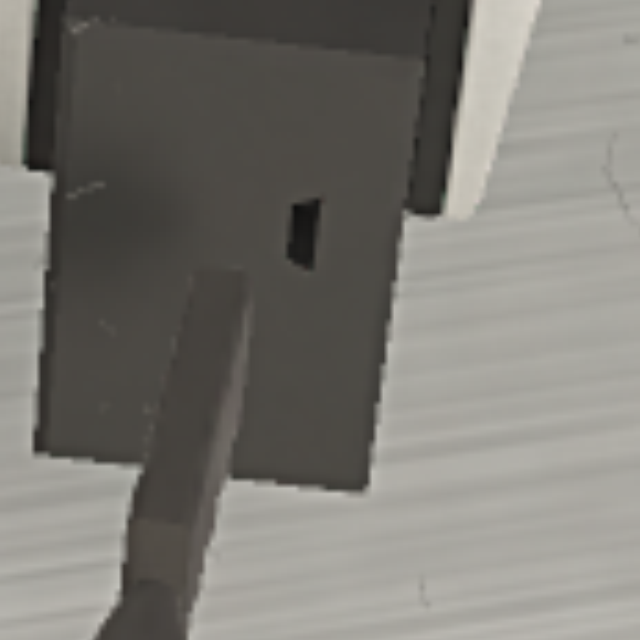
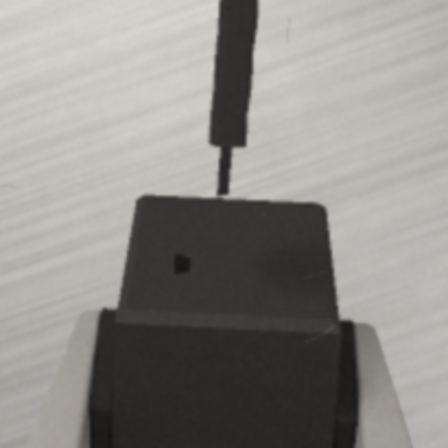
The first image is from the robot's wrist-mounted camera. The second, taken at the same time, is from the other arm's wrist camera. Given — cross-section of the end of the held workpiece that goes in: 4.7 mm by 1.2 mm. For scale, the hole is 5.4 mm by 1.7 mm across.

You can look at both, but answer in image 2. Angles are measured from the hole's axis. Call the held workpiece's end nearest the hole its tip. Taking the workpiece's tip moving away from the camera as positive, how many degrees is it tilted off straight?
4.0°
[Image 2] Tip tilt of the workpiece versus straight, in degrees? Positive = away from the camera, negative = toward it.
+4.0°
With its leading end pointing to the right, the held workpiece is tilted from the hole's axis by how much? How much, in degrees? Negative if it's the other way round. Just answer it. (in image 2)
-1.8
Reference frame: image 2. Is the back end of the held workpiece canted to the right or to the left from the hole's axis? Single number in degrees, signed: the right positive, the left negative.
1.8
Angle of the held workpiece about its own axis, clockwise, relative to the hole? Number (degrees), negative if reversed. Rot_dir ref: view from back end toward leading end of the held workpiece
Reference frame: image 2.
0.0
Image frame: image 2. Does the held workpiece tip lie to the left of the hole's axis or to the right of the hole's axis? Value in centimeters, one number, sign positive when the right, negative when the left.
0.38
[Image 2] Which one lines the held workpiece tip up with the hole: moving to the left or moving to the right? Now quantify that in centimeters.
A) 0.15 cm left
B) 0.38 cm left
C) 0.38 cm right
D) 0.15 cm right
B
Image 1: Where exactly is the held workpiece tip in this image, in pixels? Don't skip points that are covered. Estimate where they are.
(229, 297)
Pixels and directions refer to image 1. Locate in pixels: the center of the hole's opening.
(302, 234)
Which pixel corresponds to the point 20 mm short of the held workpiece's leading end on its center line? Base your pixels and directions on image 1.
(187, 460)
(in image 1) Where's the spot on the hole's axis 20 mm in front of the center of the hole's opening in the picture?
(276, 409)
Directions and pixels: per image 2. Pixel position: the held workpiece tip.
(223, 187)
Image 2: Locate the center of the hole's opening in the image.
(182, 263)
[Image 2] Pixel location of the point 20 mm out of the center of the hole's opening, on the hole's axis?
(189, 80)
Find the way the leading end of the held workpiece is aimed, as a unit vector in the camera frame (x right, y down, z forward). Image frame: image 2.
[-0.07, 0.89, 0.45]
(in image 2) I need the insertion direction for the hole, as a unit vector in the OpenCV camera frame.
[-0.04, 0.92, 0.38]
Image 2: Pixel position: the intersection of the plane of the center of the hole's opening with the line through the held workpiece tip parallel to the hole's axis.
(219, 266)
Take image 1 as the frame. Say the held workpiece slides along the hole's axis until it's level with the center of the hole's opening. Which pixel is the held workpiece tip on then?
(242, 223)
